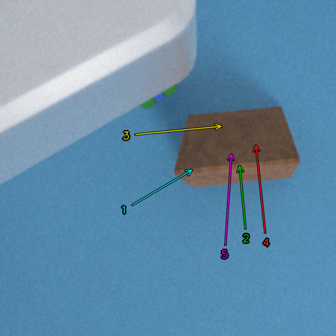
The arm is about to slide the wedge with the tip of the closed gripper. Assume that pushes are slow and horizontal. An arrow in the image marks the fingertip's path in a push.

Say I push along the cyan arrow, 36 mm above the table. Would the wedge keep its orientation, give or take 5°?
Yes.
